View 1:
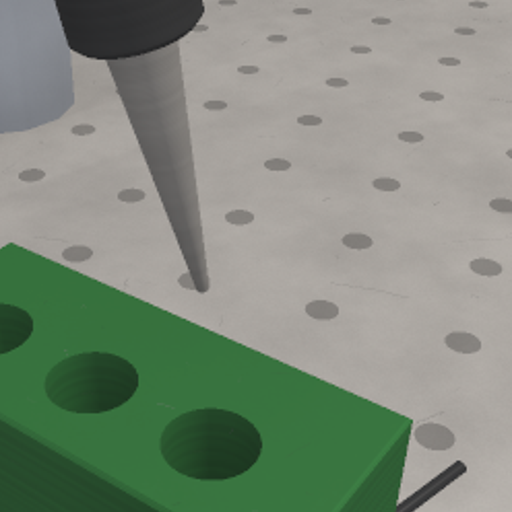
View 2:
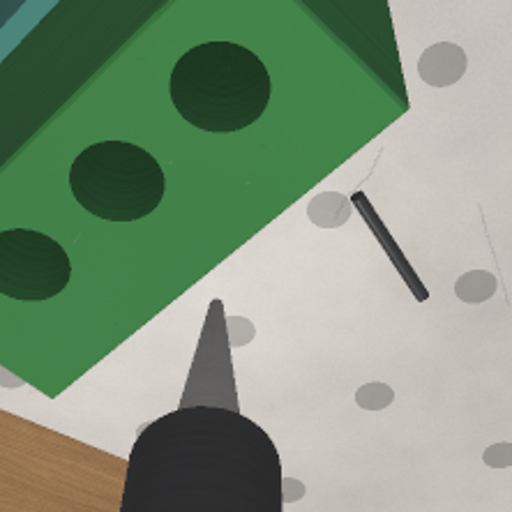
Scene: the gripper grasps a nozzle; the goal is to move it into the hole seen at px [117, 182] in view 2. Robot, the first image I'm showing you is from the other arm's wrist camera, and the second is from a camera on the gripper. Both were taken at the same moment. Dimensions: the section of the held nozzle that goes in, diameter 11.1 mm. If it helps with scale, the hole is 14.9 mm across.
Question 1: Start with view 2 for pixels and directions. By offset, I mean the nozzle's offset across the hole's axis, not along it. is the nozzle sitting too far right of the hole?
yes

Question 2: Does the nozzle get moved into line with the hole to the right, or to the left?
left

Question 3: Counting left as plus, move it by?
18 mm

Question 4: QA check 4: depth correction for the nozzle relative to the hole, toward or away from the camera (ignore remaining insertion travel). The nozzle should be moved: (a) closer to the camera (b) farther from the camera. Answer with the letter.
a

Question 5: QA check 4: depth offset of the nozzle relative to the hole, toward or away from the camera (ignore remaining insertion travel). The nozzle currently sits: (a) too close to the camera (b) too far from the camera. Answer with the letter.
b

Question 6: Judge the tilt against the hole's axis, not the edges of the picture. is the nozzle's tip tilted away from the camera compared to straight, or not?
yes

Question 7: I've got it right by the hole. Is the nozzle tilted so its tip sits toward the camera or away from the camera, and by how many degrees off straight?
Tip away from the camera, 12°
